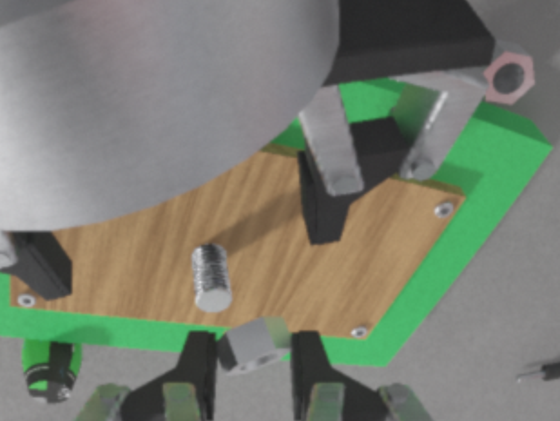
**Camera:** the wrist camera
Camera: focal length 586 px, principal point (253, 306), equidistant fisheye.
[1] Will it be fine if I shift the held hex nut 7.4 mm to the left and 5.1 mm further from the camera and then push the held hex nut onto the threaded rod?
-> Not yet. Swing the held hex nut's back end 13.0° to the left and 22.8° nearer to the camera, pivoting on its leading end. Then make that move, and slide it straight on.

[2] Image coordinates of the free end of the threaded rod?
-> (214, 301)

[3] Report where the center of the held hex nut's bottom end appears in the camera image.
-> (247, 329)

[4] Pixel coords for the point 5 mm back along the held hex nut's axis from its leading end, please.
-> (254, 348)

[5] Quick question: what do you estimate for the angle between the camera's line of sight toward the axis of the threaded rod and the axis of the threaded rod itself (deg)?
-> 50.2°

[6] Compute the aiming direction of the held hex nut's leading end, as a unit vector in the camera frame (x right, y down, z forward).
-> [-0.36, -0.90, 0.26]

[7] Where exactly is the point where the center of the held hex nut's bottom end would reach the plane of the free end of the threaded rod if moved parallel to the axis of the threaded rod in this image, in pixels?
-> (240, 285)

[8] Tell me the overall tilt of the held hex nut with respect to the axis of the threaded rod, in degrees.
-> 26.0°
